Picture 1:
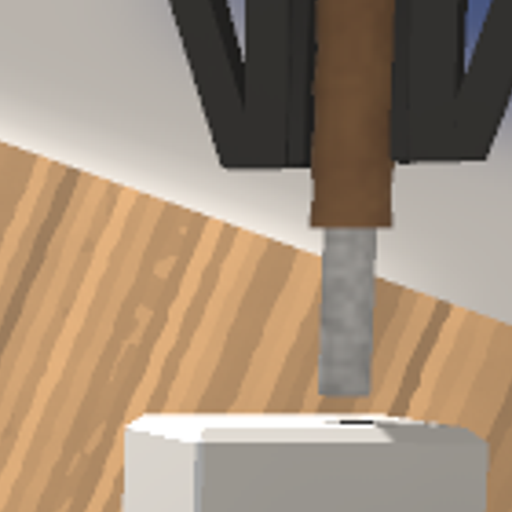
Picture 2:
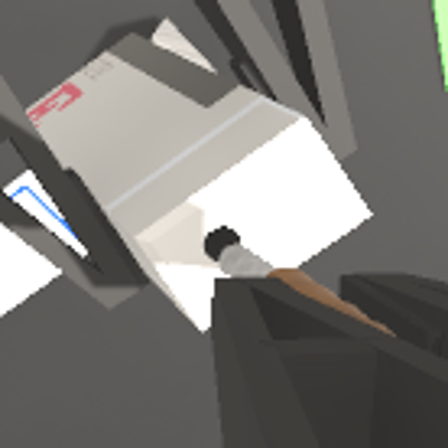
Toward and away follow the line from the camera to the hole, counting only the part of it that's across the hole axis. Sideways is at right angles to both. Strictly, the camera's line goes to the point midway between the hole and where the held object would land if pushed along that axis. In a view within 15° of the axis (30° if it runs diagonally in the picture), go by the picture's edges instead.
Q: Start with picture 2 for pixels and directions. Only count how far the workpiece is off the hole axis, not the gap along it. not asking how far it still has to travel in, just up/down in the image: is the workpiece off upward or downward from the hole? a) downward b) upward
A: a
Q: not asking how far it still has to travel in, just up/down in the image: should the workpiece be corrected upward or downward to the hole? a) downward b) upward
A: b
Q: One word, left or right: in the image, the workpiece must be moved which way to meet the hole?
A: left
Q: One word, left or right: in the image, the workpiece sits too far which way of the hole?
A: right
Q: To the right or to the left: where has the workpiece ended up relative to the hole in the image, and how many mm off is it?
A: To the right, 1 mm
